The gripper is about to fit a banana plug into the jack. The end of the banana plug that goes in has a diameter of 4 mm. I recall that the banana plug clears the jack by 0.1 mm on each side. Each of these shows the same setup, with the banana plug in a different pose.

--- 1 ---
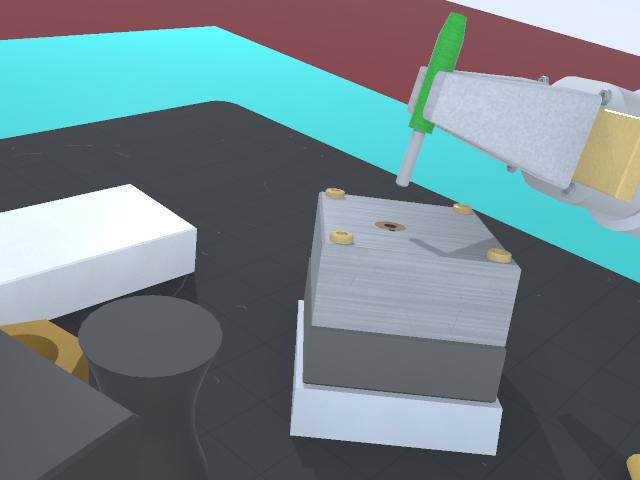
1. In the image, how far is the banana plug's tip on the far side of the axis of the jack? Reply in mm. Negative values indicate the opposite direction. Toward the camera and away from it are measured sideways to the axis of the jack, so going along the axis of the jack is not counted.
0
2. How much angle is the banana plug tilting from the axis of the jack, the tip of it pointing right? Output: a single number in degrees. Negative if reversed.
-9.6

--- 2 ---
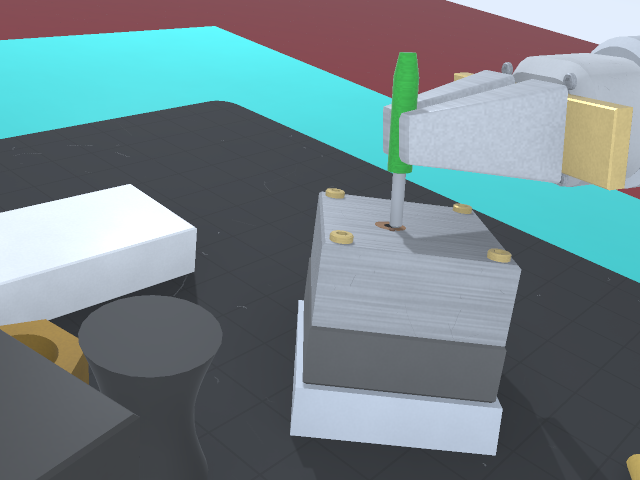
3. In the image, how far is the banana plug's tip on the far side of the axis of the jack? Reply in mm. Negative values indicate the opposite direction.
-1
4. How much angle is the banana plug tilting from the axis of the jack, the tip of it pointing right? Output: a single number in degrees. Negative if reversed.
4.8

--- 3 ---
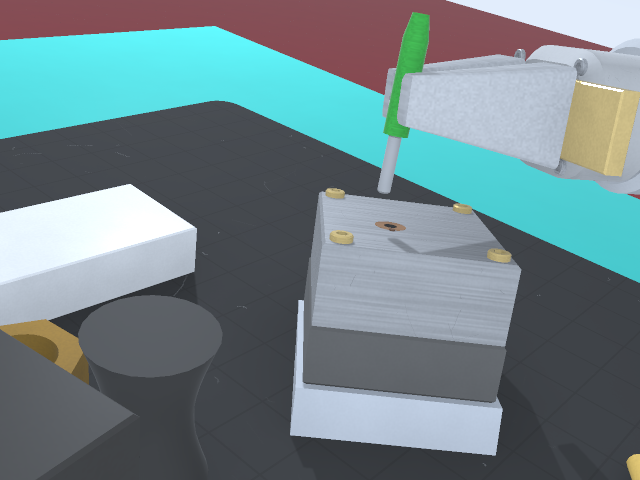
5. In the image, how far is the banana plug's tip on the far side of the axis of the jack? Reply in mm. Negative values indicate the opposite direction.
-5
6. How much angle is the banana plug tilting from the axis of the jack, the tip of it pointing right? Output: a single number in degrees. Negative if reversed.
-3.2

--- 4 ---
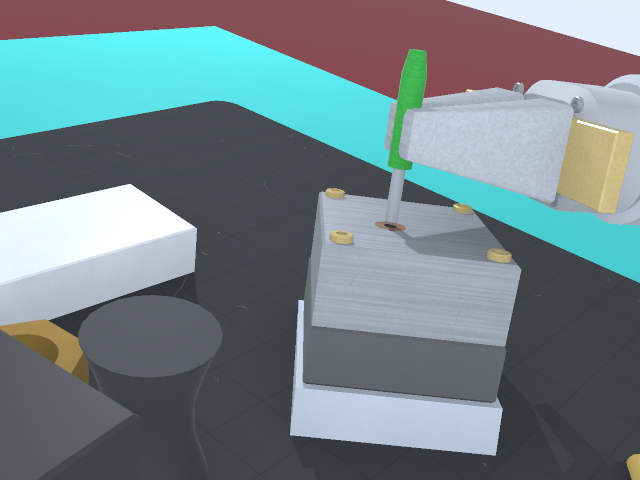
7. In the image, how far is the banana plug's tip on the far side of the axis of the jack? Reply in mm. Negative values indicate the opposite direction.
0
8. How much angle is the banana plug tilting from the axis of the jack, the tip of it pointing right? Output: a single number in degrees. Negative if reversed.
0.0

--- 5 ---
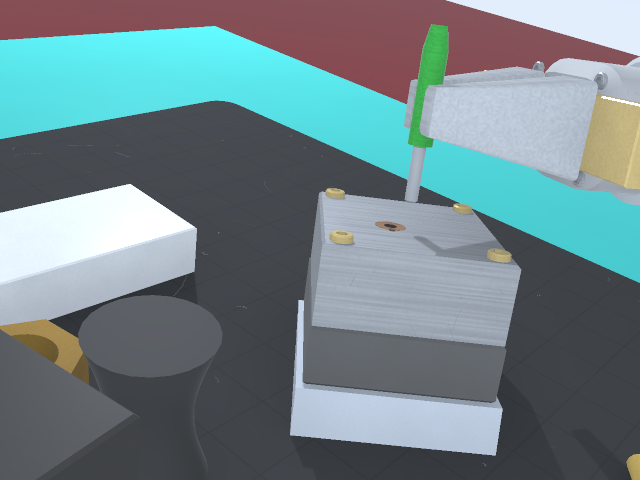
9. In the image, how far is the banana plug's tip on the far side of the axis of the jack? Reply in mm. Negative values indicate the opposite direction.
-1
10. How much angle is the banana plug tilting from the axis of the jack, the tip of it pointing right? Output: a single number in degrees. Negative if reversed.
0.0

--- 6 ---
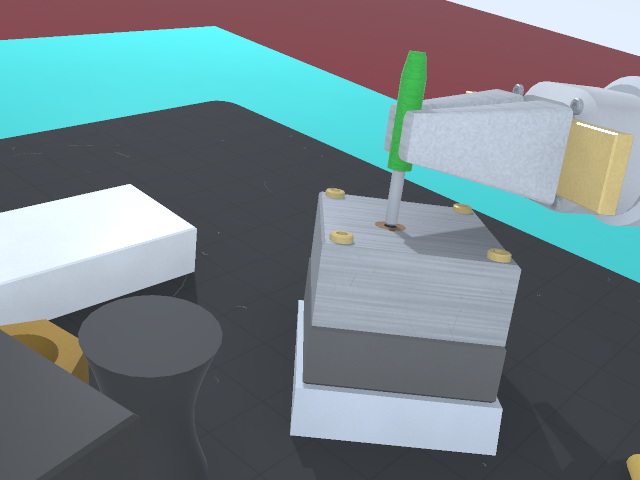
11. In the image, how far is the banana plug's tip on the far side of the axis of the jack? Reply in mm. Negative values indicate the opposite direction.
0
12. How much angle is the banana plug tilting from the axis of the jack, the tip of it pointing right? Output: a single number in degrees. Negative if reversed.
0.0

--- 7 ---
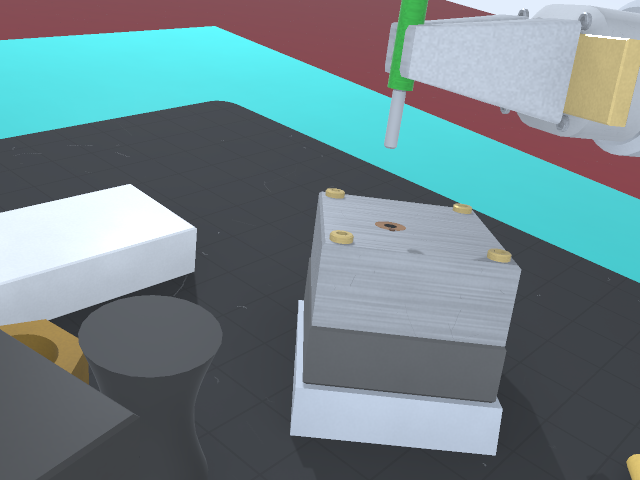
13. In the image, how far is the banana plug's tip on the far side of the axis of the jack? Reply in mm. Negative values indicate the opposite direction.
-2
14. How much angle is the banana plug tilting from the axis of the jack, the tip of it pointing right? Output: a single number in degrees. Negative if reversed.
-0.9

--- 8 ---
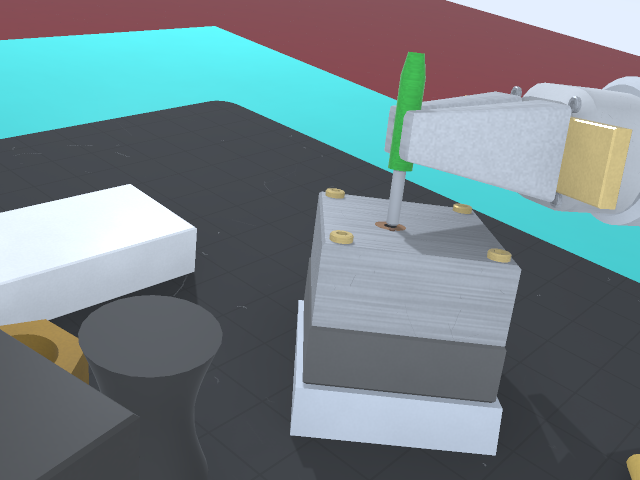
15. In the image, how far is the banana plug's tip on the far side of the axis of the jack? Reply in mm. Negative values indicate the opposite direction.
1
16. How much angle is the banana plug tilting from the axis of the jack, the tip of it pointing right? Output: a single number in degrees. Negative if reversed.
0.9
